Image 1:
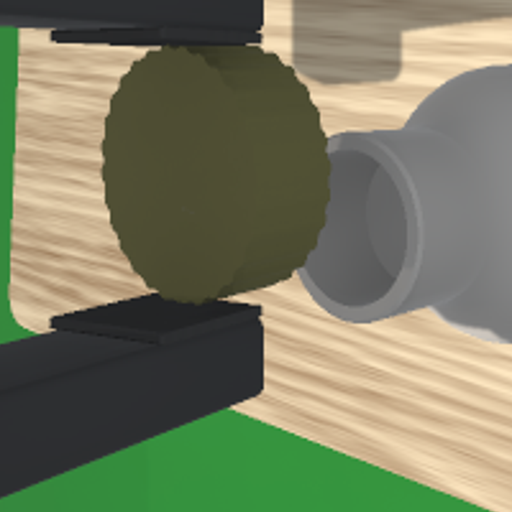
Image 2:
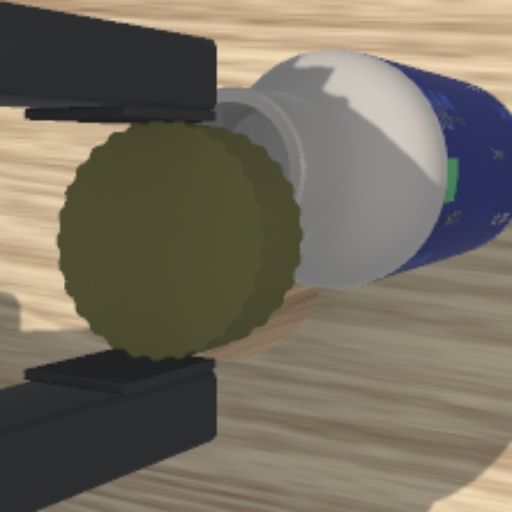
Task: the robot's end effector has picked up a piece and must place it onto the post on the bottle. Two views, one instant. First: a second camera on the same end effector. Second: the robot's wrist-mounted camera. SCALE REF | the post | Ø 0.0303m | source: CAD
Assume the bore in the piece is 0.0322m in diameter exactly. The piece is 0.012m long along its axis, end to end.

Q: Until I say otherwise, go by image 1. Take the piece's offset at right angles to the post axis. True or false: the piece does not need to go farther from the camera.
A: True
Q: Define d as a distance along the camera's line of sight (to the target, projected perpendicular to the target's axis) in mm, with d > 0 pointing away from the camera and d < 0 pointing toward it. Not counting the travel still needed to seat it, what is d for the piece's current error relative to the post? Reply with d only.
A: 4
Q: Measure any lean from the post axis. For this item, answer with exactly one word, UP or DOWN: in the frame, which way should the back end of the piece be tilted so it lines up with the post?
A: UP
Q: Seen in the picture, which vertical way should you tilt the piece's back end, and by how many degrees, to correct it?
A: Up, 2°
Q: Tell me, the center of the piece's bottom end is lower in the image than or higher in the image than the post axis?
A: Higher
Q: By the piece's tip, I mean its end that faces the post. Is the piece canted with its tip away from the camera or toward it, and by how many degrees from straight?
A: Tip toward the camera, 2°
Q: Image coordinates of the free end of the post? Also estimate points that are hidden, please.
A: [348, 227]
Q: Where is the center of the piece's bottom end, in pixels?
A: [247, 165]
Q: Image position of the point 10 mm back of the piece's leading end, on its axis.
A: [187, 173]
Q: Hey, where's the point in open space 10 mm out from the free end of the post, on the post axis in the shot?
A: [298, 235]
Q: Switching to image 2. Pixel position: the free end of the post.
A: [228, 170]
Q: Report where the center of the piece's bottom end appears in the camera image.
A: [203, 236]
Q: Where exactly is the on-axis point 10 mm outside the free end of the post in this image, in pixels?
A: [194, 170]
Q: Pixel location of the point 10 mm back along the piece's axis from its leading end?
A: [165, 238]
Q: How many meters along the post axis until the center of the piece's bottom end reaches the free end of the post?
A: 0.015 m
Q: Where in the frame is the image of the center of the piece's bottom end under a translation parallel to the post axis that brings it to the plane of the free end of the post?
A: [253, 229]
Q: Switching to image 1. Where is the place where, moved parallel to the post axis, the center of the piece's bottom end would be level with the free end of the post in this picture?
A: [325, 159]
